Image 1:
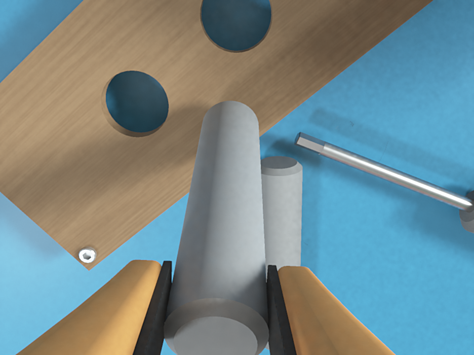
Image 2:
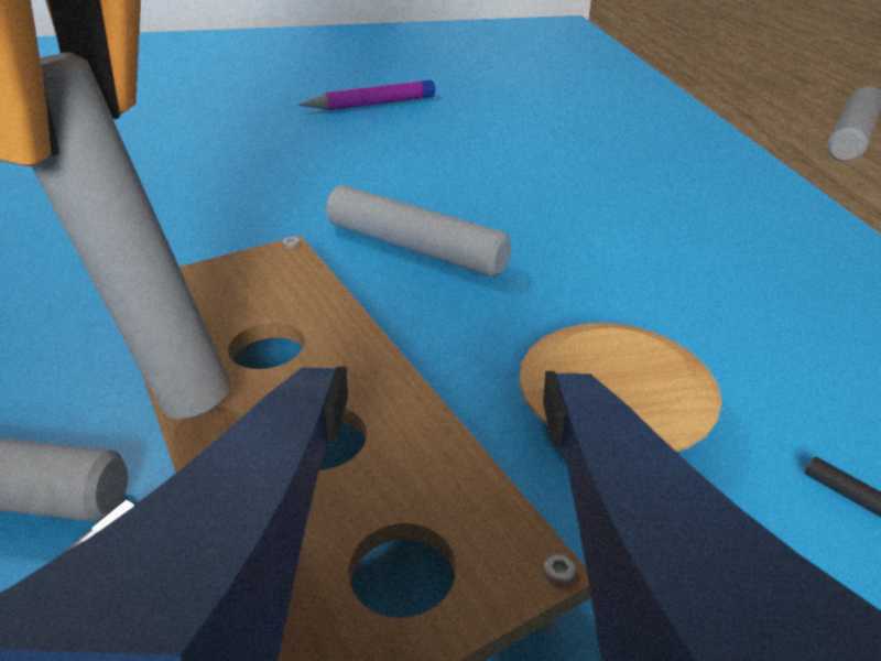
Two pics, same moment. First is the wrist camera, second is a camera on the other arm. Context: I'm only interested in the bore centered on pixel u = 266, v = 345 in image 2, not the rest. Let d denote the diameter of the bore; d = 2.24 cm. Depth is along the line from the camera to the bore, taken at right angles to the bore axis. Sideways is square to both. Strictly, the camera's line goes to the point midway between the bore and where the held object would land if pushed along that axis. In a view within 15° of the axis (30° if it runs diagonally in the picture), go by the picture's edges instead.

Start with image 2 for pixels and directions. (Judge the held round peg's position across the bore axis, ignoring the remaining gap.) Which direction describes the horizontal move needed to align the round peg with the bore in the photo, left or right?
Right
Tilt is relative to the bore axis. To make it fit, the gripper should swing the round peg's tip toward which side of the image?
Left
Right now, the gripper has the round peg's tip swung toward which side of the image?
Right
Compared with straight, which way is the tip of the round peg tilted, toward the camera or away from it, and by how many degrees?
Toward the camera, 7°
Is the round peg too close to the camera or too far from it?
Too close
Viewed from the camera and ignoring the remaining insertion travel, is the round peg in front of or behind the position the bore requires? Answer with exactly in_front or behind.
in_front
